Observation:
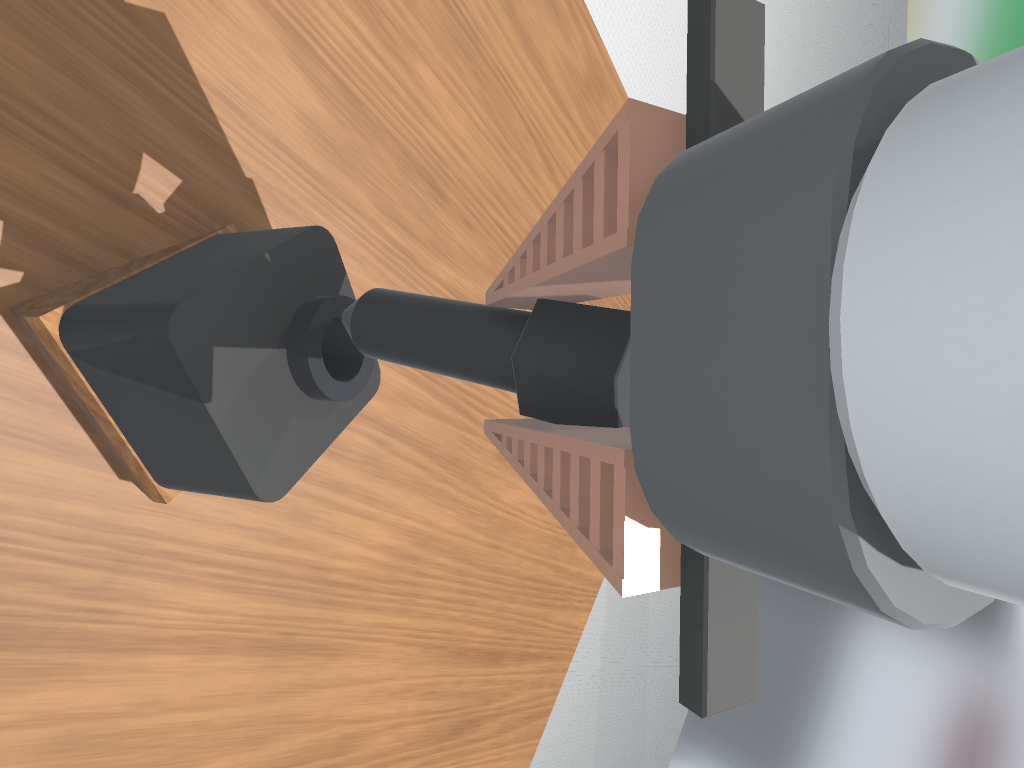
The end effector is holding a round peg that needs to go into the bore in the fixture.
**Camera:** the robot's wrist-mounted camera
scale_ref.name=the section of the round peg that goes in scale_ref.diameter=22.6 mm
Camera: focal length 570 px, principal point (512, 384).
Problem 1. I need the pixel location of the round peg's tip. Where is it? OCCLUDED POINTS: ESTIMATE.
(347, 317)

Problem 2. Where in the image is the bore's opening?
(344, 348)

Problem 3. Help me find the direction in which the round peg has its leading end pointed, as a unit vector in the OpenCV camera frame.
[-0.85, -0.20, 0.49]

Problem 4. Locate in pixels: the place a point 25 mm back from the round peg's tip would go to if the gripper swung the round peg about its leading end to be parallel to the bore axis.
(412, 316)

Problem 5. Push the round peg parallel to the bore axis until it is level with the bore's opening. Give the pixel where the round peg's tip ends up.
(335, 317)

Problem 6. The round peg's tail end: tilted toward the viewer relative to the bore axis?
yes

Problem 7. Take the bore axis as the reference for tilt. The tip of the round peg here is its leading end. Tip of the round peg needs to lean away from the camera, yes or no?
No

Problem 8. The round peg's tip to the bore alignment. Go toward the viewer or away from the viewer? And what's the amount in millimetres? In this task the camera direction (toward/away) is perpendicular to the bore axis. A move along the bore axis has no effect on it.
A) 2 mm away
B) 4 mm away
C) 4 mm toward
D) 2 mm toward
B

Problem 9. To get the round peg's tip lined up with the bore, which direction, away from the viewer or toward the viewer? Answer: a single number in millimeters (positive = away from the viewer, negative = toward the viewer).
4

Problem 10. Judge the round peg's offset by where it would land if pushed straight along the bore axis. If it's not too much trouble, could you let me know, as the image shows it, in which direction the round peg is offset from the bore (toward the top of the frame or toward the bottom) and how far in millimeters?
Toward the top of the frame, 11 mm

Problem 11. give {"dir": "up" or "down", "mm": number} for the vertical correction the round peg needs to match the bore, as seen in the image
{"dir": "down", "mm": 11}

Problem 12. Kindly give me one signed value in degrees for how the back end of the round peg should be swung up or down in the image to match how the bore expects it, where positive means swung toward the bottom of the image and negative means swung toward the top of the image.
-9°

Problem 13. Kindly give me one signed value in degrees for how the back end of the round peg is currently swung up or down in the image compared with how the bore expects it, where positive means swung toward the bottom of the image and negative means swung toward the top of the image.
+9°
